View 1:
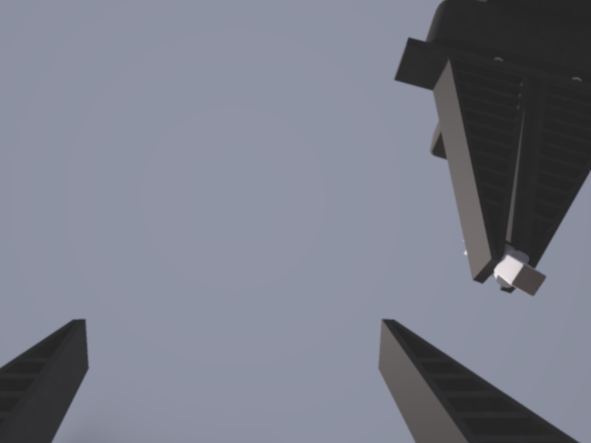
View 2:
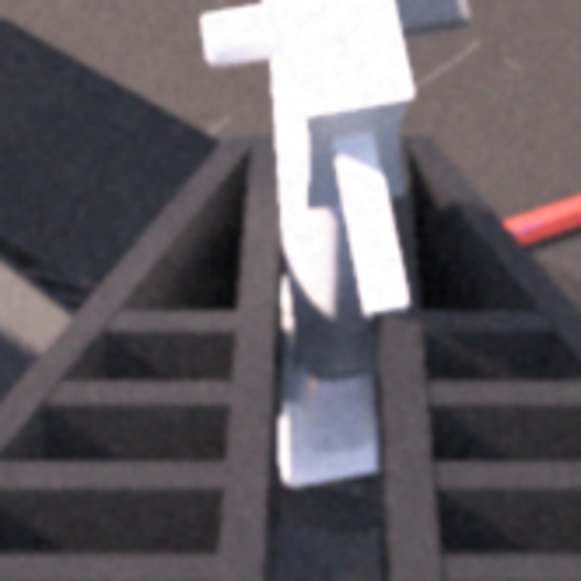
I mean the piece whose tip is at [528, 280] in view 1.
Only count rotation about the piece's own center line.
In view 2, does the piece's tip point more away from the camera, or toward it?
away

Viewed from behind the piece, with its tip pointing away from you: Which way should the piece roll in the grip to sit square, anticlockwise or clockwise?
clockwise
